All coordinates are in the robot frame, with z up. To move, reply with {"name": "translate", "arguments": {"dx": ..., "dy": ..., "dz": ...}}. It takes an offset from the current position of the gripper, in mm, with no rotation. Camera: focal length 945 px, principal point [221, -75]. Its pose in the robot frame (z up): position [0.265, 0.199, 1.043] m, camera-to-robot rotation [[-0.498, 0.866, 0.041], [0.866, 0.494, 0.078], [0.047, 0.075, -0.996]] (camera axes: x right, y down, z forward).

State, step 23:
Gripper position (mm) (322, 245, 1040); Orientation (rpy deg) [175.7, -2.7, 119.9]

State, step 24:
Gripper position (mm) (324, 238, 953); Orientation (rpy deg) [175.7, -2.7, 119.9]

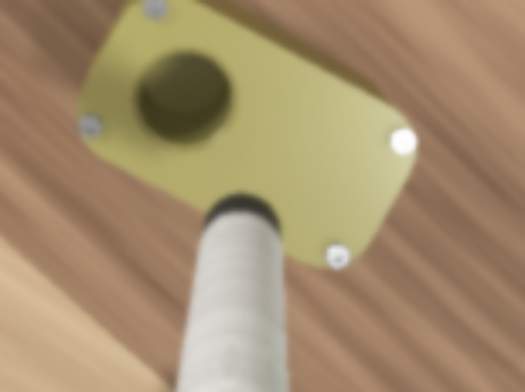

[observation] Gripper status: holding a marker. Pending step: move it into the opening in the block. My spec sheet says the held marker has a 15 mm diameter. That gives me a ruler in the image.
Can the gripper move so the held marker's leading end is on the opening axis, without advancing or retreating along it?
{"name": "translate", "arguments": {"dx": -9, "dy": -17, "dz": 0}}
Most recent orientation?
[175.7, -2.7, 119.9]
